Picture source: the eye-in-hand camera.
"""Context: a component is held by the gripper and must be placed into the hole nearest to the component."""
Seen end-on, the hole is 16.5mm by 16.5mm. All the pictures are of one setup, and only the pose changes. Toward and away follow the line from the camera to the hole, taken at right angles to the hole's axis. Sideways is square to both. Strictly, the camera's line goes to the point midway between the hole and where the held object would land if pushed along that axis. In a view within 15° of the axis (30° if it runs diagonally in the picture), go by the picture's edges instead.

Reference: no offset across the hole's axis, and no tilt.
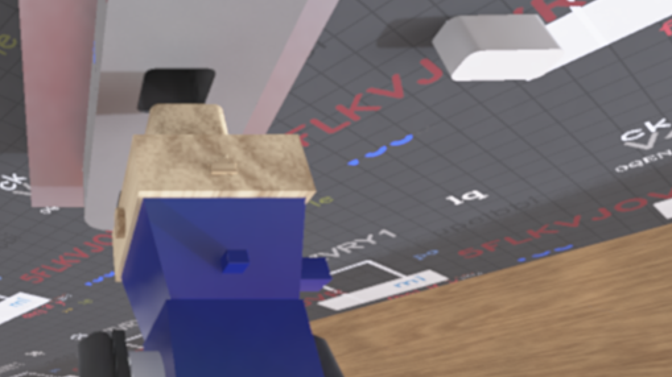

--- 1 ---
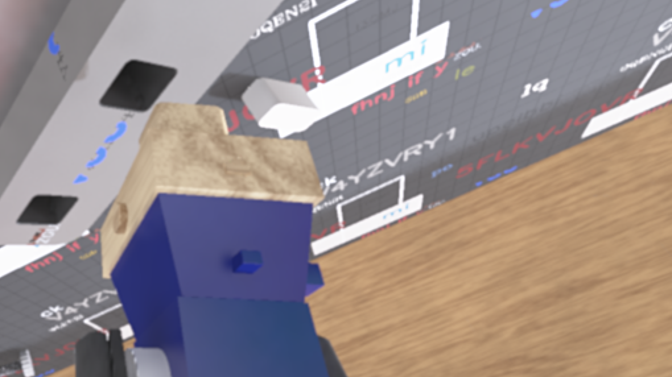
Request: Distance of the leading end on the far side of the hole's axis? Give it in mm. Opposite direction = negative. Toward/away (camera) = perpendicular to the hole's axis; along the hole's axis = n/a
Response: -4

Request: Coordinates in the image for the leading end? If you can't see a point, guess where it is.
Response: (178, 124)

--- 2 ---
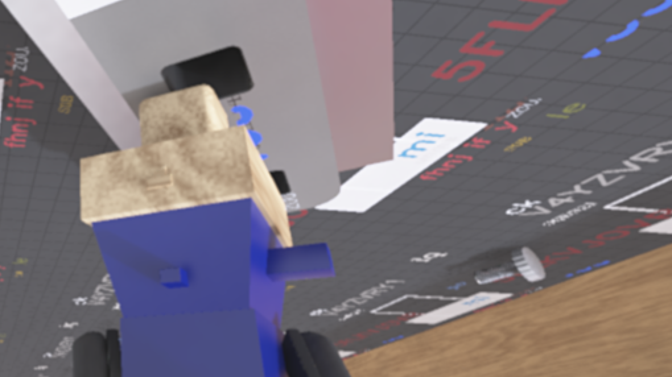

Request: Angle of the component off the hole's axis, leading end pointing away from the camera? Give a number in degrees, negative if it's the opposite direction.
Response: -6

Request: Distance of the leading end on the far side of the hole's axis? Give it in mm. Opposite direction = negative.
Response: 5

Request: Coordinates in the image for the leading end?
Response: (183, 108)
